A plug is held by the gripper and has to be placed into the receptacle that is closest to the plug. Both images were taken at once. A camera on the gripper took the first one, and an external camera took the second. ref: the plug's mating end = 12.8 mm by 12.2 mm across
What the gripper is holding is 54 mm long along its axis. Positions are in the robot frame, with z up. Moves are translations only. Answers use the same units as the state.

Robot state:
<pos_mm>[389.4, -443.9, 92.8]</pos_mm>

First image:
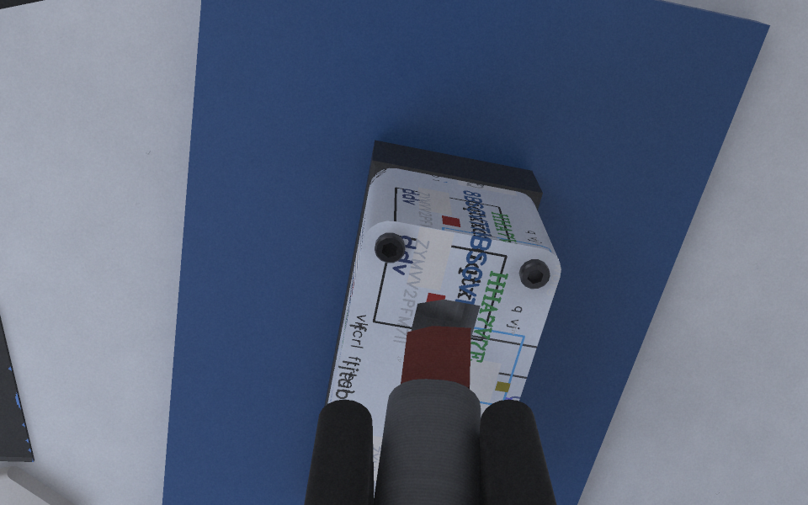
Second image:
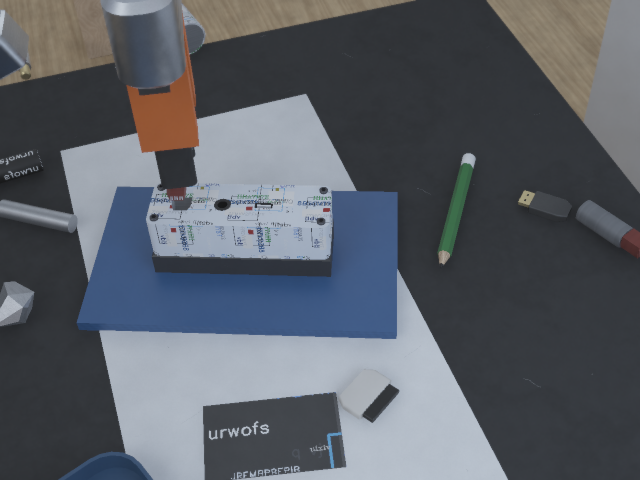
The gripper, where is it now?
[389.4, -443.9, 92.8]
